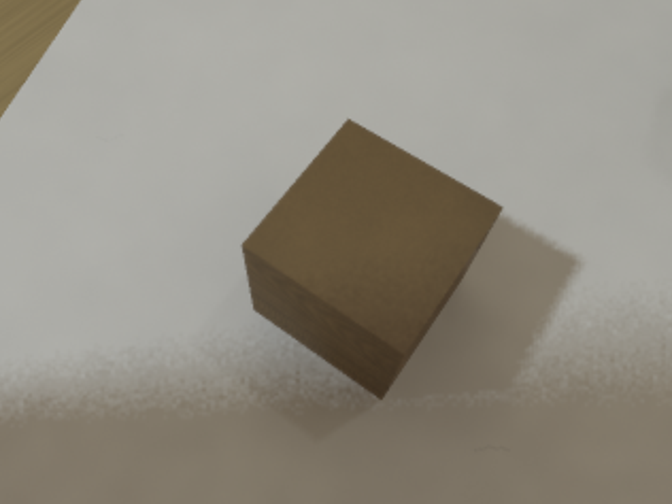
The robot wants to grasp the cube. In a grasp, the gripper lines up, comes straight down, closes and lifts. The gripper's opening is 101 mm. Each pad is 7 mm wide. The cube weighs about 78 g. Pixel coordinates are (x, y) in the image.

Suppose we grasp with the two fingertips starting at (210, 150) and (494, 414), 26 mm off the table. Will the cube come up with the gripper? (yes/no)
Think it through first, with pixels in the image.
Way in: clear.
The fingers overlap it by 18 mm from their tips.
Width at the pads: 45 mm
Once gripped, the pads press on it about 5° from head-on.
Weight: about 78 g
Center of mass: (365, 263), 8 mm horizontally from the middle of where it's gripped
The pads can hold that.
Answer: yes
